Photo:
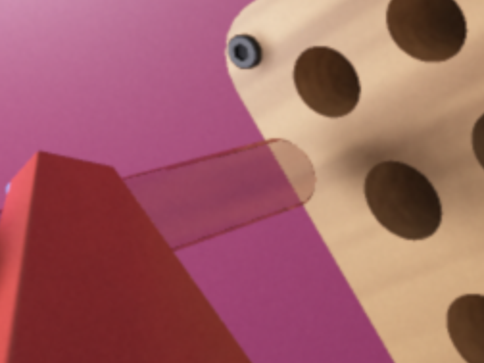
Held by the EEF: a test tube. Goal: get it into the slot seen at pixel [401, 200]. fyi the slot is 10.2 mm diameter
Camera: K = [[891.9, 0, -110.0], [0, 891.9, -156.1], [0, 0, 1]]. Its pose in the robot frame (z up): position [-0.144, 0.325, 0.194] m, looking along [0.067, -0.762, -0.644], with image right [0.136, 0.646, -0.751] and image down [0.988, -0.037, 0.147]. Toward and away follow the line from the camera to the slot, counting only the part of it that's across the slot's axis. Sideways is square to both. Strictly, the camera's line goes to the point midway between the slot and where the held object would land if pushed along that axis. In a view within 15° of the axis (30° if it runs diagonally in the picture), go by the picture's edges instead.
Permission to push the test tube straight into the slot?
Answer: Not yet. Tilt the test tube's rear end 5° to the far side, pivoting on its tip. Move the test tube 8 mm toward the bottom of the picture and 9 mm to the near side. Then push it straight in.
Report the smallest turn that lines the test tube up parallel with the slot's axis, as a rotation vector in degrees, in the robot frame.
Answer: [4, 3, 1]
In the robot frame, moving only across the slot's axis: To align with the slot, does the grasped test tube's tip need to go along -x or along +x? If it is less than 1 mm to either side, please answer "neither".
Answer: +x
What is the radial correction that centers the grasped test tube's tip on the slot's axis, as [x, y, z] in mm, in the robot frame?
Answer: [1.8, 12.0, 1.7]
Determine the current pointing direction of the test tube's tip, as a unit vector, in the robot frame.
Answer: [0.21, 0.05, -0.98]
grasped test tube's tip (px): (286, 171)
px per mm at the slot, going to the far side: 6.7
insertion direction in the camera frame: [0.83, 0.00, 0.56]
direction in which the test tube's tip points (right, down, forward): [0.79, 0.06, 0.61]
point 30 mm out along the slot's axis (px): (268, 256)
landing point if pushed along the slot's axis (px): (315, 161)
